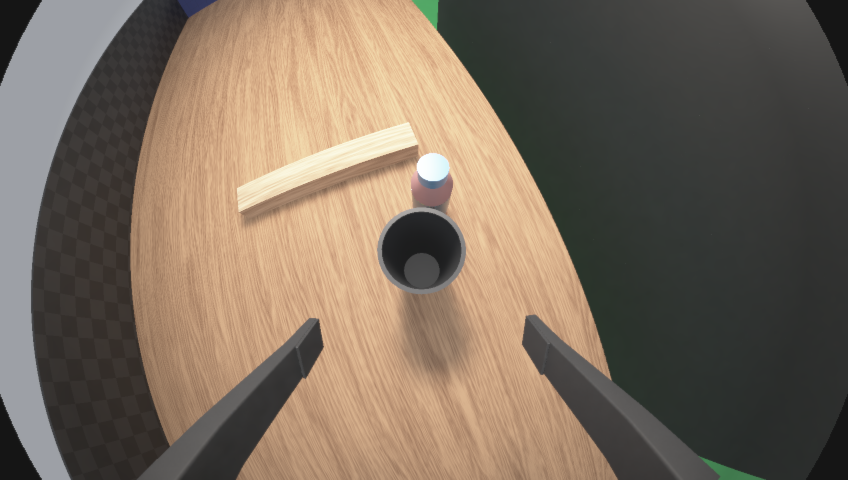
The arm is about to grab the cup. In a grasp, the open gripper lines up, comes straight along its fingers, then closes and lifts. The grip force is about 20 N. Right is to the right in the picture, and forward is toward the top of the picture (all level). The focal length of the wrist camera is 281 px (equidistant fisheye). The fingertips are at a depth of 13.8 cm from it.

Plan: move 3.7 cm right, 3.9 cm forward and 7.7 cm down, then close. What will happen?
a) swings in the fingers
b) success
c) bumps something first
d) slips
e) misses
c

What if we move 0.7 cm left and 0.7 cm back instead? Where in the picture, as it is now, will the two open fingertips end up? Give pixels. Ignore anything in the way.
(309, 345) and (510, 344)

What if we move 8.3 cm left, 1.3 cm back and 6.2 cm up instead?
(131, 339) and (327, 387)
